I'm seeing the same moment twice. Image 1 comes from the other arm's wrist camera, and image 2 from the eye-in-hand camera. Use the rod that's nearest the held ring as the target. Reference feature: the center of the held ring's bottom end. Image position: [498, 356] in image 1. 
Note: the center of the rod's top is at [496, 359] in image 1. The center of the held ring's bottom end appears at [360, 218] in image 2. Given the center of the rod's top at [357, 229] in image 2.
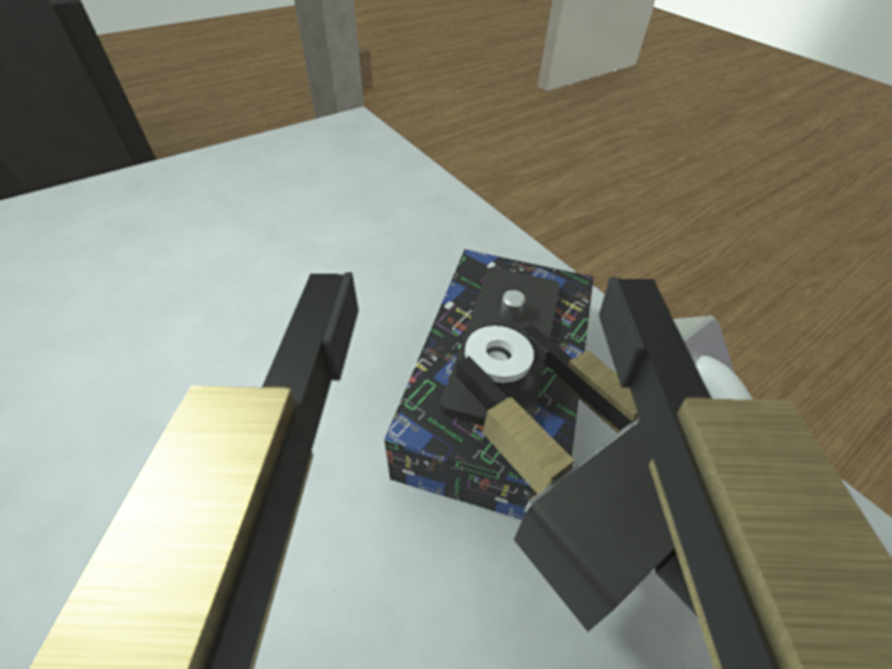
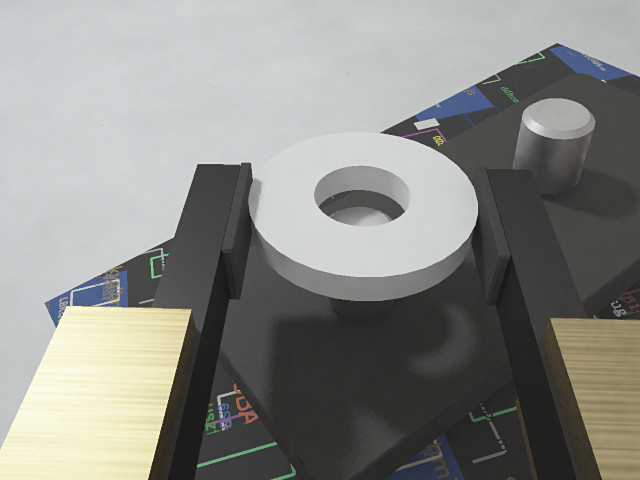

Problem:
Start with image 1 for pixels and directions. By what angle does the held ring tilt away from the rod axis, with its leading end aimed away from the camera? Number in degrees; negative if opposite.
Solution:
-5
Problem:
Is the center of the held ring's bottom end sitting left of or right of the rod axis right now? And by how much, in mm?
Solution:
Right, 1 mm
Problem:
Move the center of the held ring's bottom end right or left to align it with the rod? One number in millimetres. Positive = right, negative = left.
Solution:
-1
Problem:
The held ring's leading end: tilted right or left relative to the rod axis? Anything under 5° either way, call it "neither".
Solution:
neither
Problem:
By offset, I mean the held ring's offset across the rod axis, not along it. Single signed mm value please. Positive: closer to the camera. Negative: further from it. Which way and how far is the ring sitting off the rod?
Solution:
-1
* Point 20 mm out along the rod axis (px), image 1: [500, 342]
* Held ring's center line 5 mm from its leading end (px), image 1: [499, 351]
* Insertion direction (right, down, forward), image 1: [-0.03, 0.65, 0.76]
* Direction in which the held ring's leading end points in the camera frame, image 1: [-0.07, 0.70, 0.71]
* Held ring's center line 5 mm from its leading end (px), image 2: [361, 201]
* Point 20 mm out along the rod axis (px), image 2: [353, 157]
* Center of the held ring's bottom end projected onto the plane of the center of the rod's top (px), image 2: [361, 229]
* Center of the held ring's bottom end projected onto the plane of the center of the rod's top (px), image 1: [497, 359]
